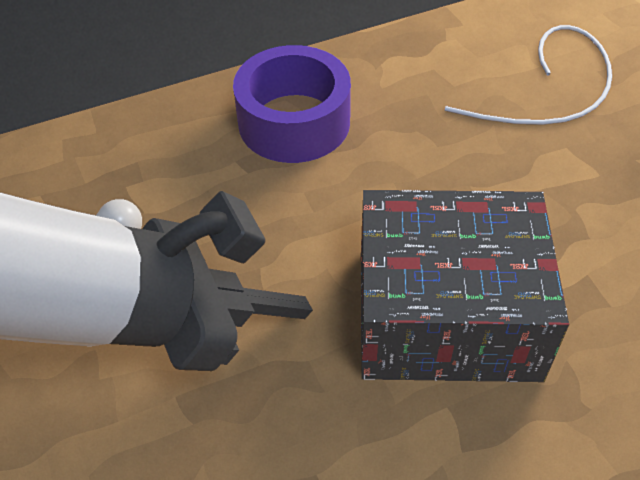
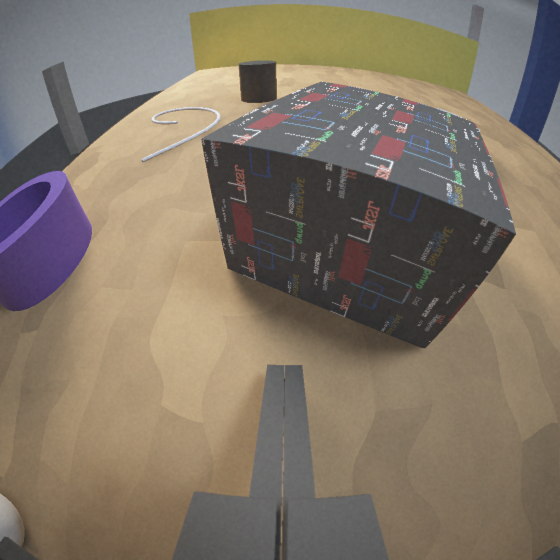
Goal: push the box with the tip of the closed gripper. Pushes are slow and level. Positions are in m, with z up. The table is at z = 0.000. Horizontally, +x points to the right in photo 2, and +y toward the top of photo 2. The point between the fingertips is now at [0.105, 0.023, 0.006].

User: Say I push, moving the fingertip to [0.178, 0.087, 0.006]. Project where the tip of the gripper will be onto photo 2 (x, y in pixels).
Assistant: [409, 260]

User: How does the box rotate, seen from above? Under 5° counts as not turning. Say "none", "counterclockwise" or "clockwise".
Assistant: counterclockwise
